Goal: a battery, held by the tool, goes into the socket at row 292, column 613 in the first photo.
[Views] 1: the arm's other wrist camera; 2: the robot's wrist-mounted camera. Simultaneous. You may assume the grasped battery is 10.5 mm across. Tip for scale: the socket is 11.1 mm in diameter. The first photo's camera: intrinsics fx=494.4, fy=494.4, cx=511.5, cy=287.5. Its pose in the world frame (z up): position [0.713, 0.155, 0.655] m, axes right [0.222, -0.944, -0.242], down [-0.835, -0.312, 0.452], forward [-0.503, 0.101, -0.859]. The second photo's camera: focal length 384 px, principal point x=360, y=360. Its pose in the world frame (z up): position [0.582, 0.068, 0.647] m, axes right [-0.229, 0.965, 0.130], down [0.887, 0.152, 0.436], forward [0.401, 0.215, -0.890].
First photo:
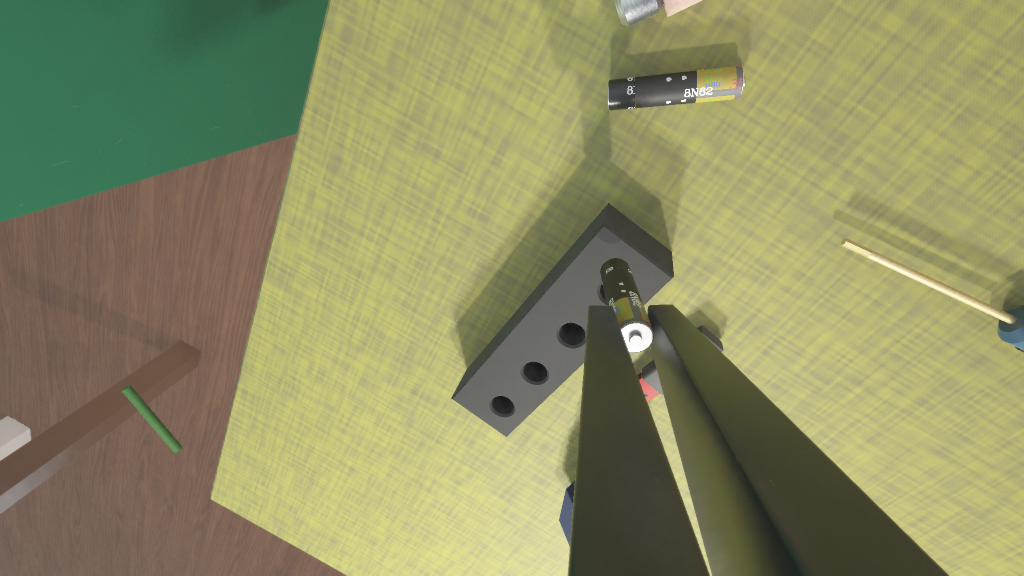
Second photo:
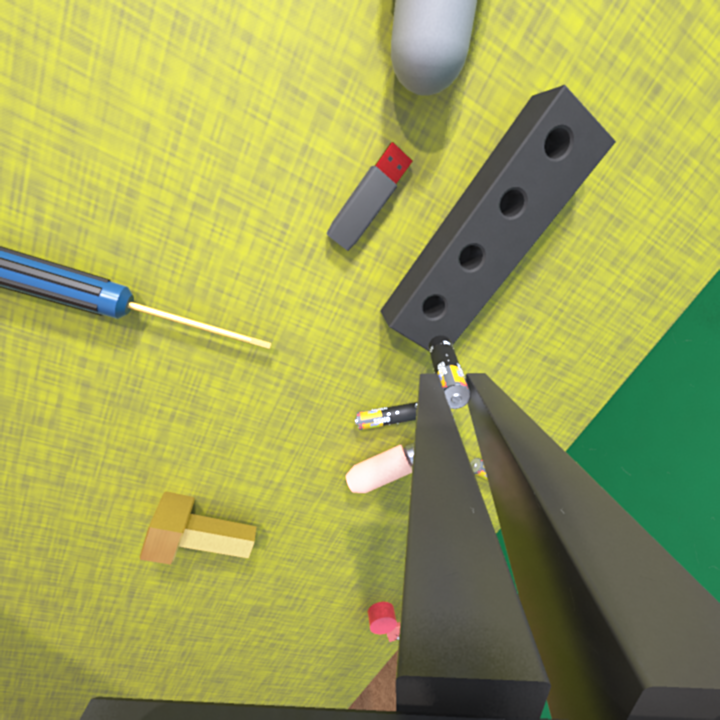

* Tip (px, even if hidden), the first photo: x=614, y=271
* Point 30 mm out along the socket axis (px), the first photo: x=608, y=332
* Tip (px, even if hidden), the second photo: x=439, y=345
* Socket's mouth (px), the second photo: x=434, y=307
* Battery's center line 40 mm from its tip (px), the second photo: x=454, y=391
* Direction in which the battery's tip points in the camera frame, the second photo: [0.06, -0.45, 0.89]
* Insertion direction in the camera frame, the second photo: [-0.13, -0.44, 0.89]
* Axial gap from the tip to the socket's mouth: 11 mm
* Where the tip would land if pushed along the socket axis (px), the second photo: x=432, y=336
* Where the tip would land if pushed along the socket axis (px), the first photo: x=616, y=258
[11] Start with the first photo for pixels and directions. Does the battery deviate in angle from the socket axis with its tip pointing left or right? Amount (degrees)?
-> Left, 10.7°
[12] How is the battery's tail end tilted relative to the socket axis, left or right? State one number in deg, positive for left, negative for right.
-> -10.7
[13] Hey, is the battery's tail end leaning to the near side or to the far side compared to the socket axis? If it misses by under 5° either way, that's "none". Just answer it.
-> none
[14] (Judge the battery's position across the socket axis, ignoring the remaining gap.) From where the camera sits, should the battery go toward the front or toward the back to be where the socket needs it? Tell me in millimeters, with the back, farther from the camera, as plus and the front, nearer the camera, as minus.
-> +14 mm
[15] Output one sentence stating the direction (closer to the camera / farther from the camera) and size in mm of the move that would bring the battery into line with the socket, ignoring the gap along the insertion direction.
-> Move it 14 mm farther from the camera.
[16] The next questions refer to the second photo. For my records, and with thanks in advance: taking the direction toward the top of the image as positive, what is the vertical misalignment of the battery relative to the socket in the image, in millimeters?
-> -14 mm
